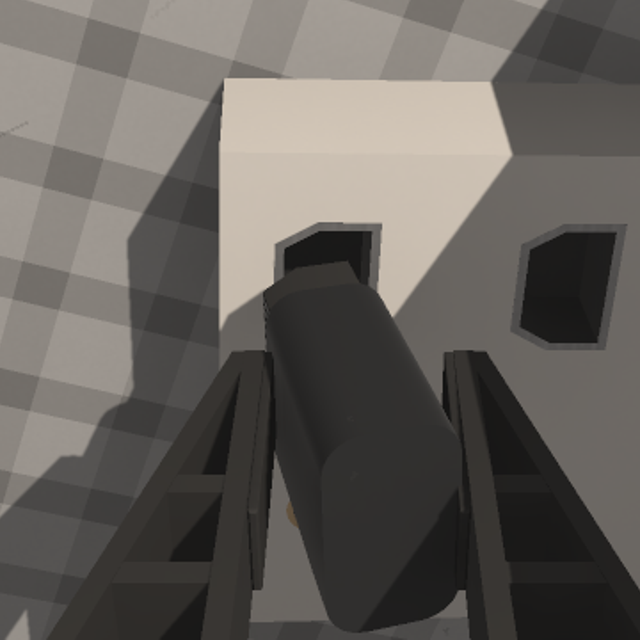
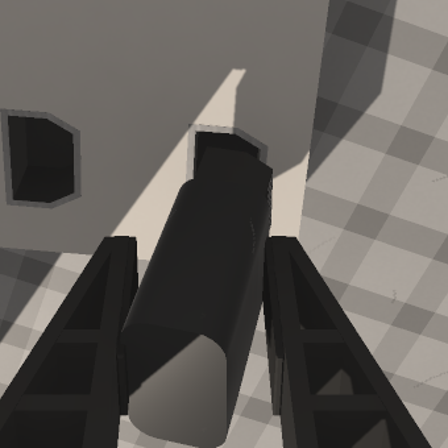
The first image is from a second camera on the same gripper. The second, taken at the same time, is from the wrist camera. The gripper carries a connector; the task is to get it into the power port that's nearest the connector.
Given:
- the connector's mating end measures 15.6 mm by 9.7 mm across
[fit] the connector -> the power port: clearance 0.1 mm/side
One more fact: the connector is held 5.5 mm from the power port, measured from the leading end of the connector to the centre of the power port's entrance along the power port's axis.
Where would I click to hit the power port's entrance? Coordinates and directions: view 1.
(325, 288)
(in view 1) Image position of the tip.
(307, 326)
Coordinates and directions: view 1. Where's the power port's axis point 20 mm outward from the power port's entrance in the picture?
(335, 400)
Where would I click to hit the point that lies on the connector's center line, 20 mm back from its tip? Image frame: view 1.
(350, 428)
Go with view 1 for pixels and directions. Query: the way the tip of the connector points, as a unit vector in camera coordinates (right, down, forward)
[-0.25, -0.35, 0.90]
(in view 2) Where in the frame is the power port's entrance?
(225, 176)
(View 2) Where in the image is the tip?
(240, 191)
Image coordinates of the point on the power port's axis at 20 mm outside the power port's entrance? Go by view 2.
(218, 262)
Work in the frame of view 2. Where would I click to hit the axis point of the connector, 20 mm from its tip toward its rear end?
(207, 291)
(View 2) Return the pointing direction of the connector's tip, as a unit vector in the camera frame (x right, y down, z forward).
[0.25, -0.54, 0.81]
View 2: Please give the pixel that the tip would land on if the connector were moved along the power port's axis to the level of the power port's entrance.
(241, 170)
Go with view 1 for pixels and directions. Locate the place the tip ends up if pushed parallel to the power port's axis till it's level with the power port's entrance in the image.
(305, 298)
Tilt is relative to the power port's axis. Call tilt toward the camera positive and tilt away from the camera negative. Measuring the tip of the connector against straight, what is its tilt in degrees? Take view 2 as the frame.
+6°
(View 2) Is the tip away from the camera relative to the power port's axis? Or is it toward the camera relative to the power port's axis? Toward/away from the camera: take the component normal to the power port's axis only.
Toward
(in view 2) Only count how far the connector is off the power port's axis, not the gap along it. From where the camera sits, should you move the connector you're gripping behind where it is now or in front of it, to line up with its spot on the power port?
Behind
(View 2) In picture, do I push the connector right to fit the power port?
No
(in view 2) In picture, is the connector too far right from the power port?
Yes
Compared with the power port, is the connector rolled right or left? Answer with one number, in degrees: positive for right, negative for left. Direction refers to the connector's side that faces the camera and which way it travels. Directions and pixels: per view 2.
-3
